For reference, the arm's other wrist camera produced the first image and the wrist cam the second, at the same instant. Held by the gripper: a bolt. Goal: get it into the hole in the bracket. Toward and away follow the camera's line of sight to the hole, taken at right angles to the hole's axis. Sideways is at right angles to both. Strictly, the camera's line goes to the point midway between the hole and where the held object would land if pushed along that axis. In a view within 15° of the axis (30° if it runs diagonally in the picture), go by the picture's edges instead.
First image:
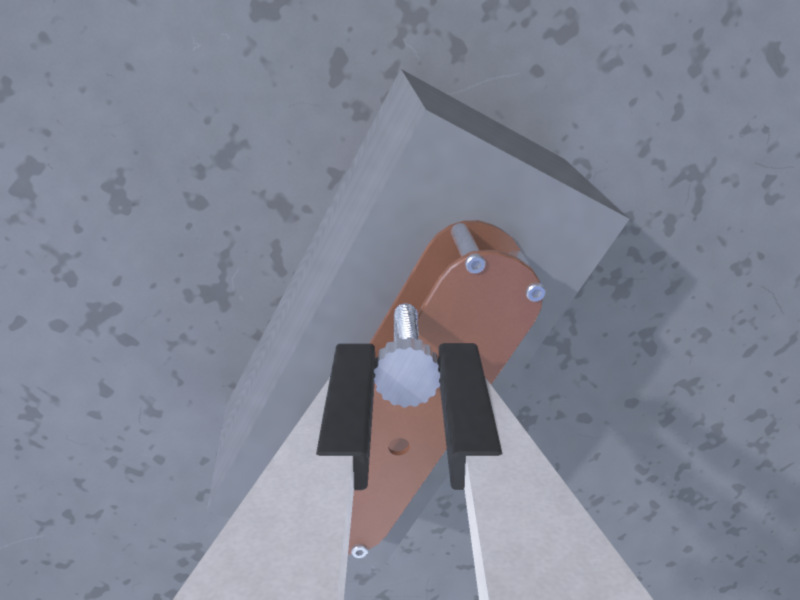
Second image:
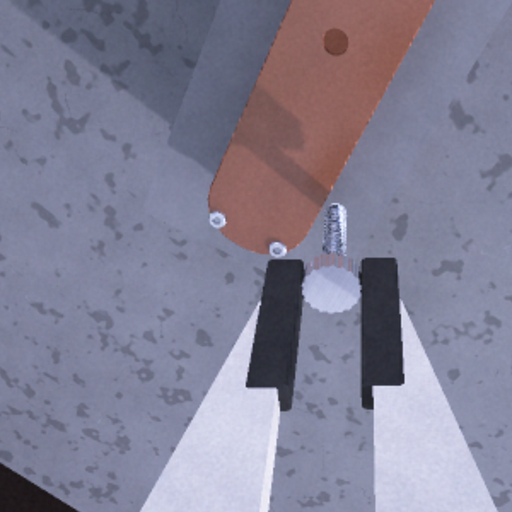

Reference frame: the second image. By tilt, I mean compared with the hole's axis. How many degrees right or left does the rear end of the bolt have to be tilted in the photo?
8° left.
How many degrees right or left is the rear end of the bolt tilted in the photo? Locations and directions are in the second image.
8° right.
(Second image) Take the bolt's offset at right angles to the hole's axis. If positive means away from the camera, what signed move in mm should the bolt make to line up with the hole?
-42 mm
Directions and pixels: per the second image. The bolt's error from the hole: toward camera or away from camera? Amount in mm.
Away from camera, 42 mm.
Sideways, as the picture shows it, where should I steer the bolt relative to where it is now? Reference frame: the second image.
Further left
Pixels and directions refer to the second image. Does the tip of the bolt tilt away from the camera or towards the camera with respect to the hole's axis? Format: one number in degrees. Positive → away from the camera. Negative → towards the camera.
-3
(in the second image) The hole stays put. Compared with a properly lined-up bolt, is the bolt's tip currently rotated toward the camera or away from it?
The tip is rotated 3° toward the camera.
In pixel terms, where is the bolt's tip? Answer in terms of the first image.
(405, 313)
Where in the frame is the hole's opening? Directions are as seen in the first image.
(399, 446)
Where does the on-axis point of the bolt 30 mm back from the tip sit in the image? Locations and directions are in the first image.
(406, 367)
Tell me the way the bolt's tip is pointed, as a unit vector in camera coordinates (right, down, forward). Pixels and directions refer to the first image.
[0.00, -0.38, 0.93]
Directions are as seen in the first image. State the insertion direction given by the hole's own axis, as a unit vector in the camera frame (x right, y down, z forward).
[-0.11, -0.47, 0.88]
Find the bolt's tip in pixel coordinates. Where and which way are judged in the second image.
(336, 212)
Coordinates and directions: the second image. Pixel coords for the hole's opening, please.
(335, 42)
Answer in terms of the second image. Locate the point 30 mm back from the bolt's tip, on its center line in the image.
(332, 278)
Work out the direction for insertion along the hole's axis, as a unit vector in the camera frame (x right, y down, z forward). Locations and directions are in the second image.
[0.09, -0.54, 0.84]
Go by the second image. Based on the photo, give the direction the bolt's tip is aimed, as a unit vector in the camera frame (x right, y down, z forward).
[-0.02, -0.62, 0.78]
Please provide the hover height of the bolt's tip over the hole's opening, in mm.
1 mm
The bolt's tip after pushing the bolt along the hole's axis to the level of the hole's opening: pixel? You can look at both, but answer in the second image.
(336, 209)
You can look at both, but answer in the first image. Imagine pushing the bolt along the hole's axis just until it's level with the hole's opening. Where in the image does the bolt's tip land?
(405, 310)
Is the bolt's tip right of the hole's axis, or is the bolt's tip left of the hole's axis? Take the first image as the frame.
Right
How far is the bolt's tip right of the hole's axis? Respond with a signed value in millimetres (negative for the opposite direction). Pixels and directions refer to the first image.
9
